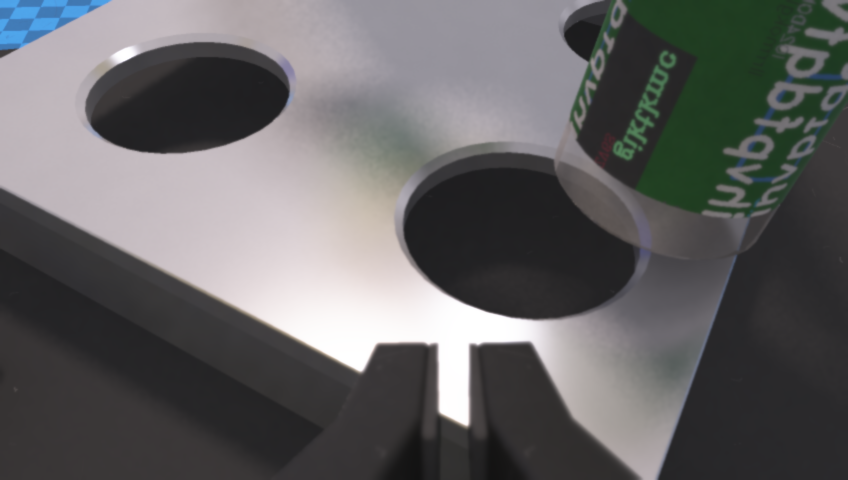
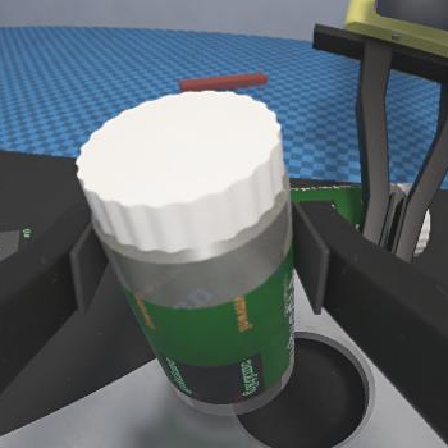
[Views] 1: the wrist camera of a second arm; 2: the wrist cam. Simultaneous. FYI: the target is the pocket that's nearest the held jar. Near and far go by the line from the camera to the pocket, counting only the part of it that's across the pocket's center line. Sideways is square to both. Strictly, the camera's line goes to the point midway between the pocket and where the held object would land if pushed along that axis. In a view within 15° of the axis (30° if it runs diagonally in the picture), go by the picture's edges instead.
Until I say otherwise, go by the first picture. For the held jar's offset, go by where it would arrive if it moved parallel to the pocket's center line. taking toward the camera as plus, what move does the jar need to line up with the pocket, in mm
+12 mm
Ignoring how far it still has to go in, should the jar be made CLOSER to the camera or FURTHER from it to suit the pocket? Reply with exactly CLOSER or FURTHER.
CLOSER
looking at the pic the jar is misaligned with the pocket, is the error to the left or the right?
to the right
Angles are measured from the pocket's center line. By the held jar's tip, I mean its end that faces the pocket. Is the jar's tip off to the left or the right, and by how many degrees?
The left, 7°
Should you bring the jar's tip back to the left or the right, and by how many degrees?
The right, 7°
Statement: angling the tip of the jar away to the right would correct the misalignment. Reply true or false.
true
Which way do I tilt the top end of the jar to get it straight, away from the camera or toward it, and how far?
Toward the camera, 7 degrees
